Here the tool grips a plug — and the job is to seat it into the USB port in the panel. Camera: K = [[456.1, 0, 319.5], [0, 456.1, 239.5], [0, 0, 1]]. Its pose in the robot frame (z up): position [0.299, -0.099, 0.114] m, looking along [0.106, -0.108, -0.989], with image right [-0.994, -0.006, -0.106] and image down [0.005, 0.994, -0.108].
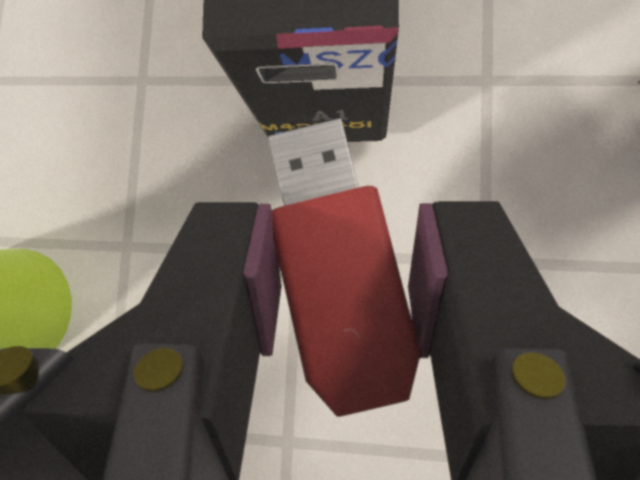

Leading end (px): (305, 131)
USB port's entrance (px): (298, 73)
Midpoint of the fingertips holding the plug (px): (344, 247)
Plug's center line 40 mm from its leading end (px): (365, 377)
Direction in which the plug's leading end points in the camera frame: [-0.23, -0.96, 0.13]
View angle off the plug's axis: 69°
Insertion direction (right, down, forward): [0.01, -0.99, 0.11]
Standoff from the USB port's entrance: 10.0 mm
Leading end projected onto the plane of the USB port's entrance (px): (305, 73)
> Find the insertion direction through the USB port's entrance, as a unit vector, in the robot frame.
[0.00, -1.00, 0.00]
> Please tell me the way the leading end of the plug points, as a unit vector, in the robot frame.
[0.24, -0.97, 0.00]
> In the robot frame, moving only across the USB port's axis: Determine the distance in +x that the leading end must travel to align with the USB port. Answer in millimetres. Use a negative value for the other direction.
+1.3
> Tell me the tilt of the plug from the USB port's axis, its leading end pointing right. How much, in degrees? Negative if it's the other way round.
-14
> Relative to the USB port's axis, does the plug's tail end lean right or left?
Right
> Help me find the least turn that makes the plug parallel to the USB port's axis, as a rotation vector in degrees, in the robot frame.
[0, 0, -14]
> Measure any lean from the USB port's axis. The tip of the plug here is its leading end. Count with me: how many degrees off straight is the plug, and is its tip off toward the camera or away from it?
2 degrees, away from the camera.
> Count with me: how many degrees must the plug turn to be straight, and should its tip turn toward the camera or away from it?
2 degrees, toward the camera.
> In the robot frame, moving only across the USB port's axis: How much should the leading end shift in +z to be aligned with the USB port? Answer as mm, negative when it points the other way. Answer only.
-0.1
